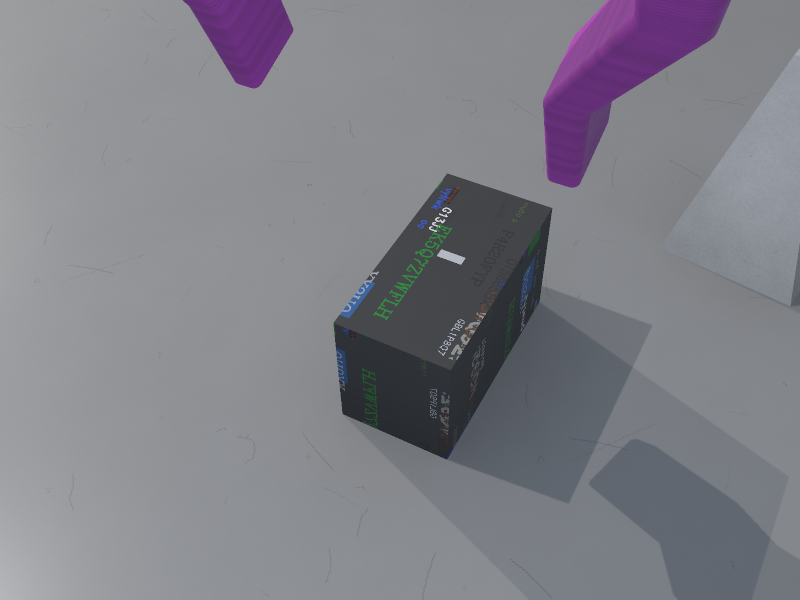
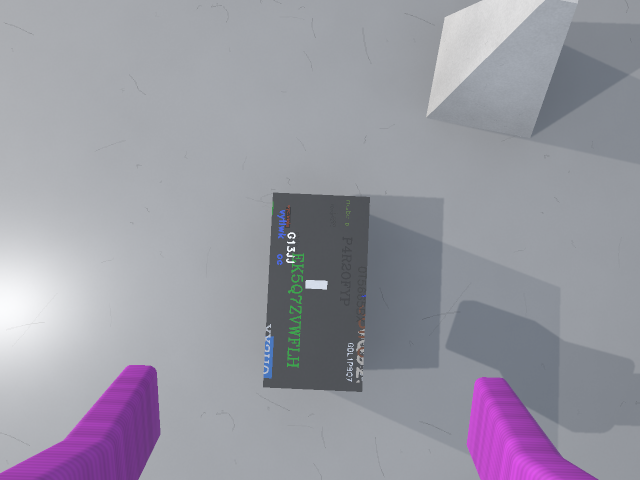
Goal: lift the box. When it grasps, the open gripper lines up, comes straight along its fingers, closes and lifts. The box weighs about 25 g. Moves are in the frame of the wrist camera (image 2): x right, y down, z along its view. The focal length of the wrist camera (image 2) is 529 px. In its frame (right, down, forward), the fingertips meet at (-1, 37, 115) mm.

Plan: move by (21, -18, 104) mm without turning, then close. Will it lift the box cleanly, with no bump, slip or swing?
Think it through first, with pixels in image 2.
Open fingertips: (286, 281) and (450, 287)
Their height above the table: 10 mm
Way in: a finger hits the box at (265, 341).
Answer: No.

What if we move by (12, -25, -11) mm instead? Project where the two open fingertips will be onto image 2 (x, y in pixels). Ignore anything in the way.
(204, 292) and (549, 304)

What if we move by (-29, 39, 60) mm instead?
(127, 464) and (332, 471)

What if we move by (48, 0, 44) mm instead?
(362, 358) and (587, 366)

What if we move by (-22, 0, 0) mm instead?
(56, 403) and (368, 414)

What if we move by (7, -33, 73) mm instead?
(240, 246) and (432, 253)
